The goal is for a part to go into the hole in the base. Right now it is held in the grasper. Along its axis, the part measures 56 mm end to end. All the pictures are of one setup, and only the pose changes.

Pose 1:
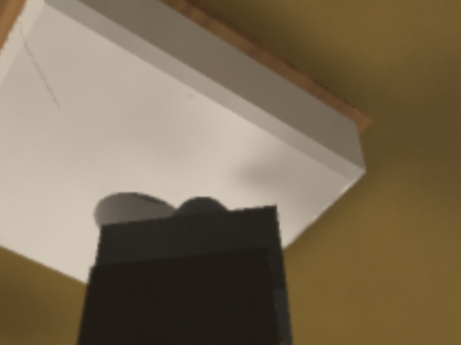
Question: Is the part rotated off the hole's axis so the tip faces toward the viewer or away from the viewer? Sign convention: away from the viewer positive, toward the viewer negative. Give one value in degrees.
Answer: 4

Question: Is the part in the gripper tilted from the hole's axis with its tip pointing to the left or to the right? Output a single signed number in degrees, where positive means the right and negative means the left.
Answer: -1

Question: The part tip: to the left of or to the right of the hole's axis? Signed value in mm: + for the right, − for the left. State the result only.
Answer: 8
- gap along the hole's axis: 9 mm

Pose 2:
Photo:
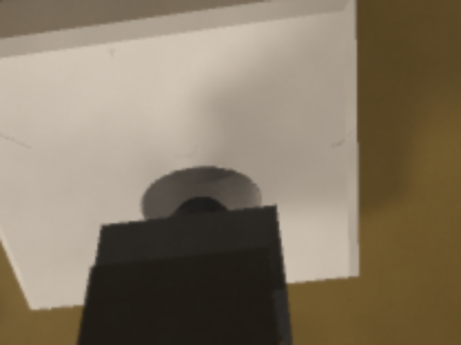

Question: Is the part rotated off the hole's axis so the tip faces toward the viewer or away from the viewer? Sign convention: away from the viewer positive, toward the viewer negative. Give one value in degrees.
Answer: 0

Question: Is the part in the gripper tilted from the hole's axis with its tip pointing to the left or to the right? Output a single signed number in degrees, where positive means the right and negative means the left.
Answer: 0

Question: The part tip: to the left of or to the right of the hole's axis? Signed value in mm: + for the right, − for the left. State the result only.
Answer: 0
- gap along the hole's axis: 1 mm

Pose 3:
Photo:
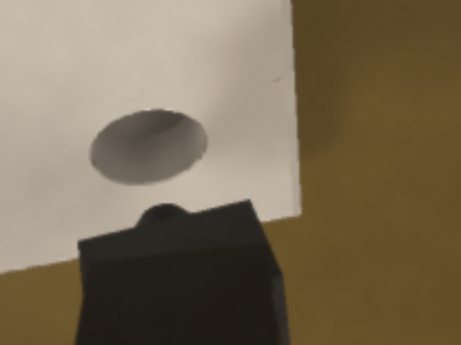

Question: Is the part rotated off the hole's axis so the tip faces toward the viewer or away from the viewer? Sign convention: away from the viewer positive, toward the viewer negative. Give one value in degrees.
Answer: 0

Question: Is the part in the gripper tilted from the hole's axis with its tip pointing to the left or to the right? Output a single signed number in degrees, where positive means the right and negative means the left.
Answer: -3

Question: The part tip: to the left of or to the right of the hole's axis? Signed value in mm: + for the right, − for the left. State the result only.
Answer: 0
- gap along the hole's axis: 9 mm

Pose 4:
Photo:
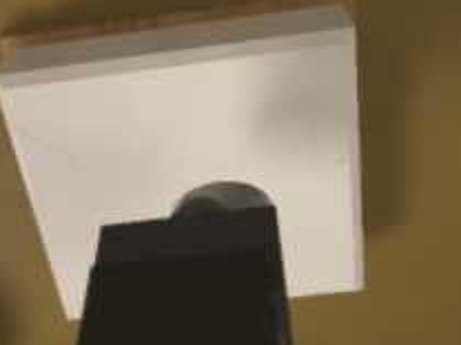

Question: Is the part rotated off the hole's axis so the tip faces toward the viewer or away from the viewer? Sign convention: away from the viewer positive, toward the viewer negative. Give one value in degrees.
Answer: -8

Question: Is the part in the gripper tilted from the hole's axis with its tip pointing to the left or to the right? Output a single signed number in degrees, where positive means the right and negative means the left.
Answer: -1

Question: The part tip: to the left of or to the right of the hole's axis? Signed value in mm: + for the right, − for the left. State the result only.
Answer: -4
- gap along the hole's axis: 14 mm

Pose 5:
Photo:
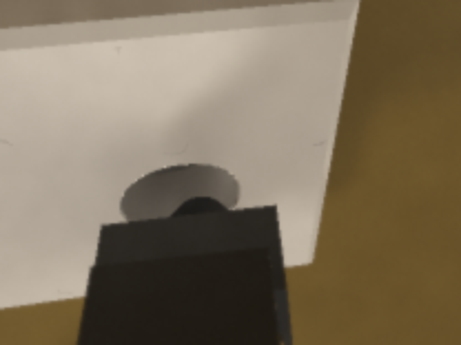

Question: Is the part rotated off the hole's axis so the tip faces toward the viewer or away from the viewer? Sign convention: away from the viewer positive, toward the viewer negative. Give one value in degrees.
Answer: 7

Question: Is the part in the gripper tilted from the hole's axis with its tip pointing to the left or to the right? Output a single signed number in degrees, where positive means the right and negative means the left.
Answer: 11

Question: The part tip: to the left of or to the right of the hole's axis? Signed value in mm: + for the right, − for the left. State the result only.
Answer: 2
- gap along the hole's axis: 2 mm

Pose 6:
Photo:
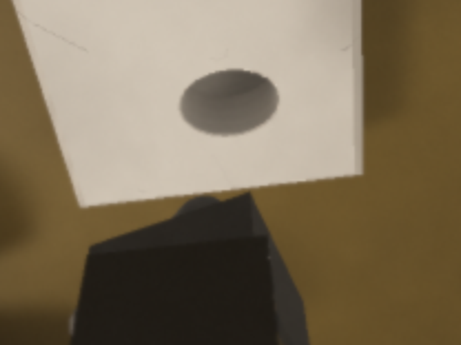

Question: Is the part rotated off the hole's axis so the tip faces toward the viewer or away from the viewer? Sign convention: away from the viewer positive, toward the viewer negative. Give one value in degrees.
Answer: 0

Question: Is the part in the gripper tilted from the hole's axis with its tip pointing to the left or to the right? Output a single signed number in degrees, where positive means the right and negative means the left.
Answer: 0

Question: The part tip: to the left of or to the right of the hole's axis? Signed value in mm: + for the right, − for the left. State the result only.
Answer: -5
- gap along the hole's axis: 29 mm

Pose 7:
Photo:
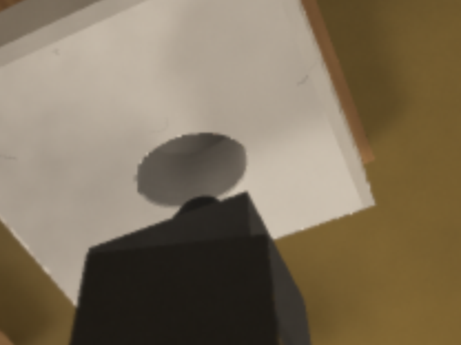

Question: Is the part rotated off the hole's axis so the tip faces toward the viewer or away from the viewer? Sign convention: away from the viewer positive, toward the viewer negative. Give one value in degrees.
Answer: 2

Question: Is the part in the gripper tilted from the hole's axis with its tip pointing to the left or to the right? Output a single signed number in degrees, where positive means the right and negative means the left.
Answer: 1

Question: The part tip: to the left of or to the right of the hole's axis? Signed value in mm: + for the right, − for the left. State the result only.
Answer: 1
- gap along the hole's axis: 6 mm
